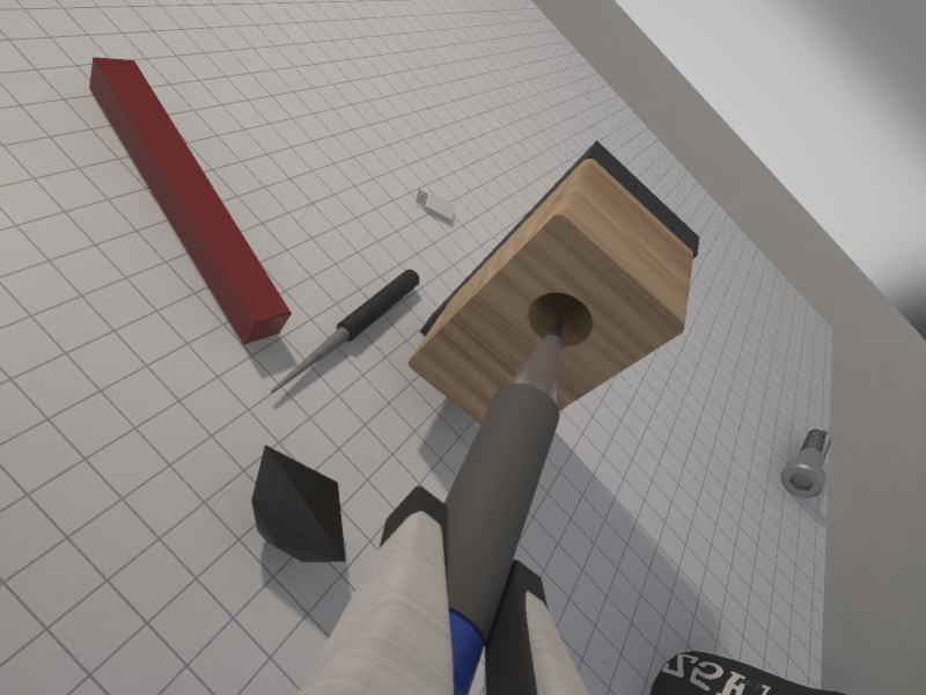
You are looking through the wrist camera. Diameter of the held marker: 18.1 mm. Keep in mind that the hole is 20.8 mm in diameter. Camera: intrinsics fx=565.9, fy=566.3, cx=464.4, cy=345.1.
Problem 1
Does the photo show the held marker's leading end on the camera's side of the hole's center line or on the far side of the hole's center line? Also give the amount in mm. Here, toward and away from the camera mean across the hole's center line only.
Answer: camera's side, 0.9 mm

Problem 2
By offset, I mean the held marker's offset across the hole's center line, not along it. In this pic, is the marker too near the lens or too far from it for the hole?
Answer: Too near

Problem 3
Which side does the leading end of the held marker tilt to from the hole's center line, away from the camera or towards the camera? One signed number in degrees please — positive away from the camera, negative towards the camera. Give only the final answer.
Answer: 0

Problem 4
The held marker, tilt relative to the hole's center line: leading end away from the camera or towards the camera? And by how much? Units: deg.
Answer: 0°

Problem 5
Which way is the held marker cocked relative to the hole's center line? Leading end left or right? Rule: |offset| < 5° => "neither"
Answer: neither

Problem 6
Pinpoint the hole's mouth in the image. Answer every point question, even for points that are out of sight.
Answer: (559, 321)

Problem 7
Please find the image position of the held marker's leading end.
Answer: (560, 322)

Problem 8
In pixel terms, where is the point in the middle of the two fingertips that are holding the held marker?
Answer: (464, 550)

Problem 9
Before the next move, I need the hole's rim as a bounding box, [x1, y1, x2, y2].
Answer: [528, 293, 591, 347]

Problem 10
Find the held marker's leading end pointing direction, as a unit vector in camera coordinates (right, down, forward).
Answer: [0.35, -0.60, 0.72]

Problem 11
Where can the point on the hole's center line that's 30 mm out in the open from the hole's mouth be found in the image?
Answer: (535, 382)

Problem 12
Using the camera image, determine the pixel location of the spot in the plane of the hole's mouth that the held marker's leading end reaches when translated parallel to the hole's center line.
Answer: (561, 319)
